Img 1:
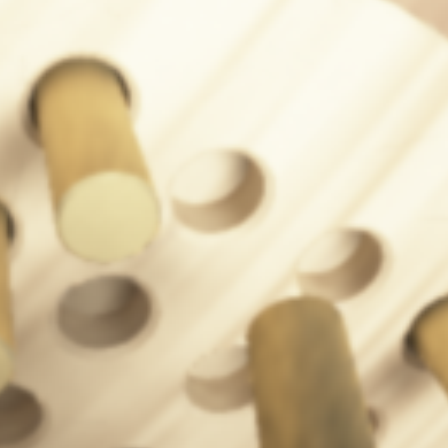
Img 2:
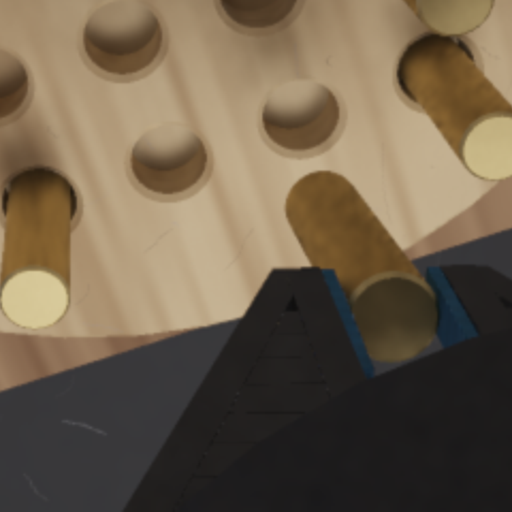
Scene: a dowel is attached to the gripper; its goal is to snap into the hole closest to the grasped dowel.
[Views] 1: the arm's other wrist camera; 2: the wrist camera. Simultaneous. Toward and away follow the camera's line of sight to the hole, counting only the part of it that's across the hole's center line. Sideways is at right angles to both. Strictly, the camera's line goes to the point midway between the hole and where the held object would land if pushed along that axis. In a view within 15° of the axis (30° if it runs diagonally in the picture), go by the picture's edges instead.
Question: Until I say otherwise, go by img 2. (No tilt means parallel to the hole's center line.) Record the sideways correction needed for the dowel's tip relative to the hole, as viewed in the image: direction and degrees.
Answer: Right, 4°

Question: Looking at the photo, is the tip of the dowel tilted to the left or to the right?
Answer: To the left.

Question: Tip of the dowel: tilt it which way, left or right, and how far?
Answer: 4° to the right

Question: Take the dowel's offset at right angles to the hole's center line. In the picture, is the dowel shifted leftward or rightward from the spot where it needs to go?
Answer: It's shifted leftward.

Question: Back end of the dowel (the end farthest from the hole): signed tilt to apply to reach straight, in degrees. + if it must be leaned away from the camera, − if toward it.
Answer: 9°

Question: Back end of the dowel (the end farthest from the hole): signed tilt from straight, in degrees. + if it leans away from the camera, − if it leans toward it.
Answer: -9°
